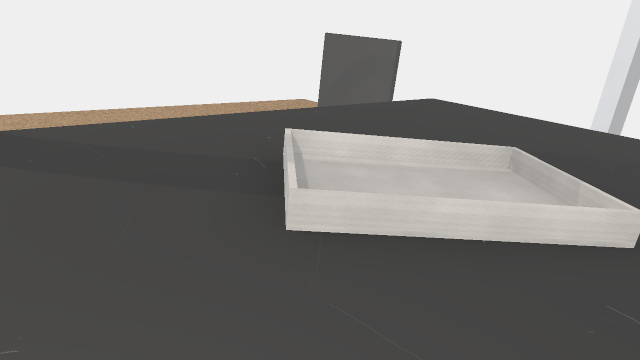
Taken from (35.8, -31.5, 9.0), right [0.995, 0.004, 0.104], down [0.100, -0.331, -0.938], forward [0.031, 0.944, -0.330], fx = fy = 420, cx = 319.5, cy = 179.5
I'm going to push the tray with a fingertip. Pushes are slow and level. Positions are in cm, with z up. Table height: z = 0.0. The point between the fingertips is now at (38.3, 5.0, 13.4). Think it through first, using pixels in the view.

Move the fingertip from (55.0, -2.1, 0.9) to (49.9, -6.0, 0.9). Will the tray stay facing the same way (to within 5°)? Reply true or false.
Center of mass: (428, 185)
Path: (566, 176) to (522, 188)
Looking along the push, its line passes 3.6 cm left of the center of mass.
Pushing on the left turns it clockwise.
Answer: false
